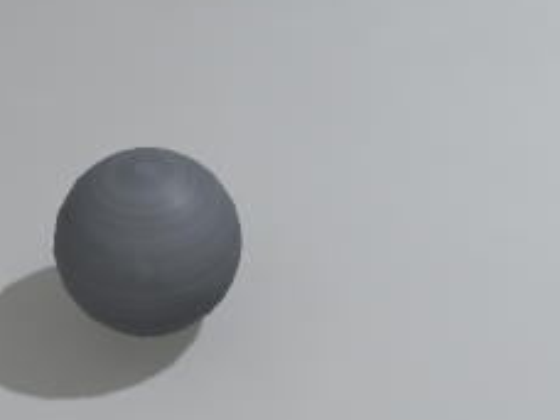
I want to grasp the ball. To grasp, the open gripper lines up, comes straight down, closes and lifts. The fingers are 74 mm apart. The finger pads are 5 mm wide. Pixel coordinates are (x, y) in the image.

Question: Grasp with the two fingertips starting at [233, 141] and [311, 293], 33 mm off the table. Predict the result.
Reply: The fingers miss it, and close on air.
